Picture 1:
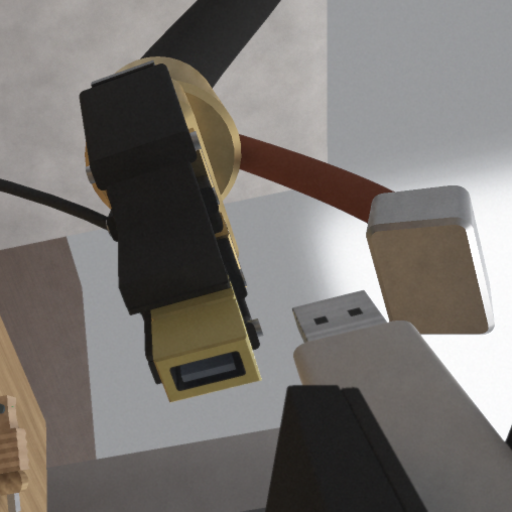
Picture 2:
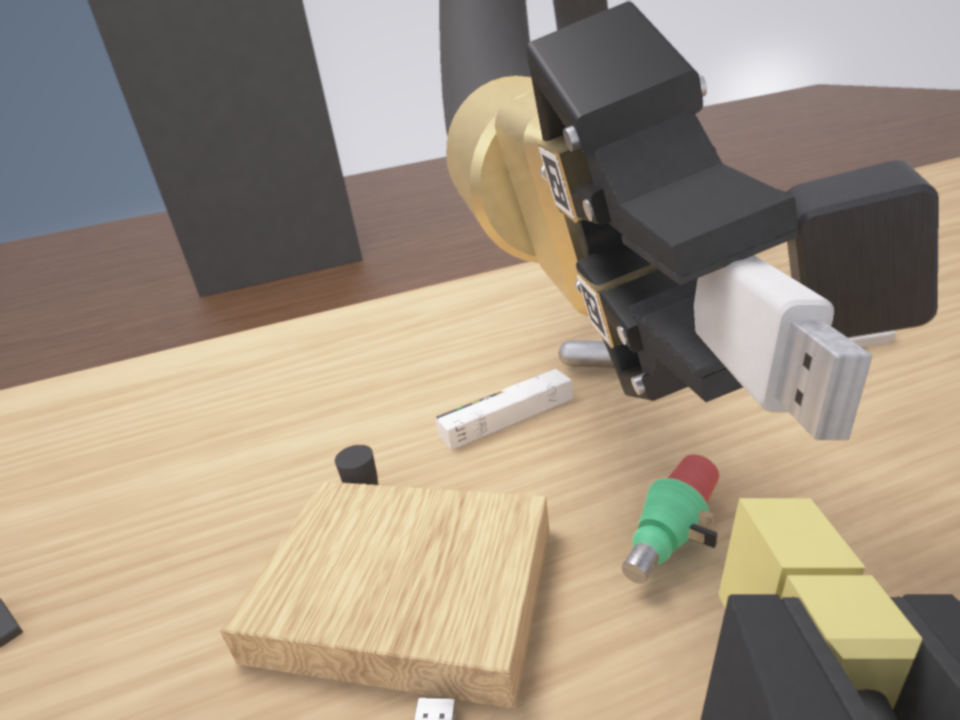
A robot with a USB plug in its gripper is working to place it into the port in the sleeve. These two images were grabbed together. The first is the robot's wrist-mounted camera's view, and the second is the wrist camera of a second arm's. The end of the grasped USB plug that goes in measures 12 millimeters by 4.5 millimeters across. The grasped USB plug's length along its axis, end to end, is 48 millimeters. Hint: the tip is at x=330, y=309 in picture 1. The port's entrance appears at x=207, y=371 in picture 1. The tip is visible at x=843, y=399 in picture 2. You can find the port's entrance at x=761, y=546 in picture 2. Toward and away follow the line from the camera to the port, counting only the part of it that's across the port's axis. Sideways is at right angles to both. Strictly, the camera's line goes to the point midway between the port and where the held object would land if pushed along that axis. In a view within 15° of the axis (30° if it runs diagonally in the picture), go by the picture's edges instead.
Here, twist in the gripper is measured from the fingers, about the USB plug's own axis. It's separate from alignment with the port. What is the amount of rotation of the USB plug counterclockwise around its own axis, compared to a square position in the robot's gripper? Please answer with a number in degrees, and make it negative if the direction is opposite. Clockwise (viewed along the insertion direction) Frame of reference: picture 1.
19
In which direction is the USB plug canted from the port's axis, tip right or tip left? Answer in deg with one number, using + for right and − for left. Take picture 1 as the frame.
0
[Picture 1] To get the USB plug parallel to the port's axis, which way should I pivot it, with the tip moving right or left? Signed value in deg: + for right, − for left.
0
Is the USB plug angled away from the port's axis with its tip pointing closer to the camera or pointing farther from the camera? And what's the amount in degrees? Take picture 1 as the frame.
0°
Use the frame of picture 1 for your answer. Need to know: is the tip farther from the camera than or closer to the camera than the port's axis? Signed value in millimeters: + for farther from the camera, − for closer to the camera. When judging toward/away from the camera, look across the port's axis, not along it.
-5.3
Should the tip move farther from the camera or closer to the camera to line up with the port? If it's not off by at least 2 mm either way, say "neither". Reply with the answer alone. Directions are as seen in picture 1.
Farther
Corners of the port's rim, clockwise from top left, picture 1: x=168, y=367, x=238, y=350, x=247, y=374, x=177, y=391
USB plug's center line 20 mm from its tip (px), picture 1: x=374, y=386
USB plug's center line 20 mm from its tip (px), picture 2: x=772, y=338
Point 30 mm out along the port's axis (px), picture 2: x=692, y=433
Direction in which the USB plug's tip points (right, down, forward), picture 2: [0.00, 0.41, -0.91]
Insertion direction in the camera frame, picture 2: [0.00, 0.41, -0.91]
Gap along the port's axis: 0.2 mm
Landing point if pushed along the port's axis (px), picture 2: x=844, y=400
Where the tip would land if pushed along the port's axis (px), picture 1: x=330, y=309
